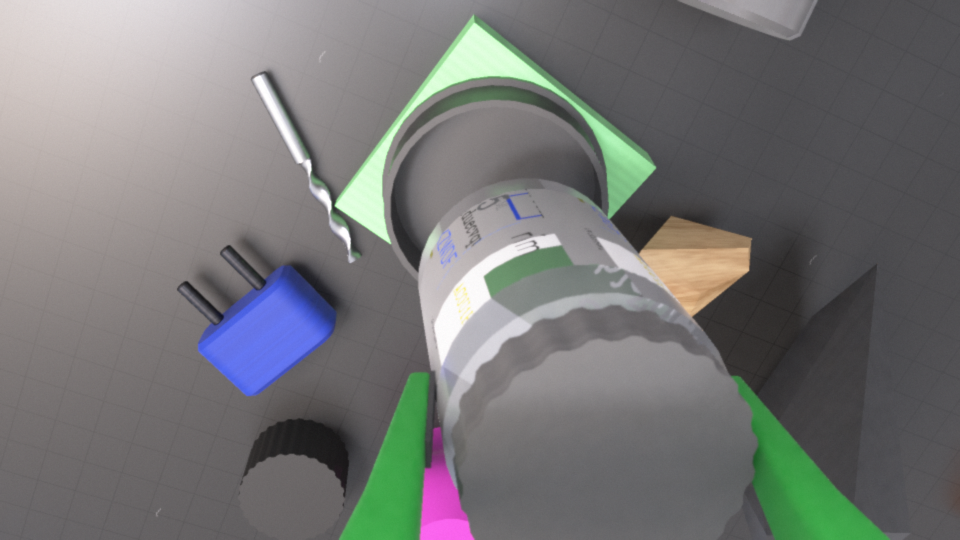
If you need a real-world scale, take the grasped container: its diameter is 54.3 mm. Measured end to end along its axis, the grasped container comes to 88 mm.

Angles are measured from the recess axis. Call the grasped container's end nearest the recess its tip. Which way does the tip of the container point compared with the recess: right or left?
Left
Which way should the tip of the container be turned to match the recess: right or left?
Right
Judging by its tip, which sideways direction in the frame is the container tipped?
Left
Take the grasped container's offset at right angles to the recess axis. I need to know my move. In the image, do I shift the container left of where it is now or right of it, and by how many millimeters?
Left of it, 5.0 mm
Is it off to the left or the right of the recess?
right
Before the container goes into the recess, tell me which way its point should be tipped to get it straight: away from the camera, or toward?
Toward
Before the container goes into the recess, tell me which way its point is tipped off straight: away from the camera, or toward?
Away
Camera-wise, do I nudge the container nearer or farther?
nearer
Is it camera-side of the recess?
No.
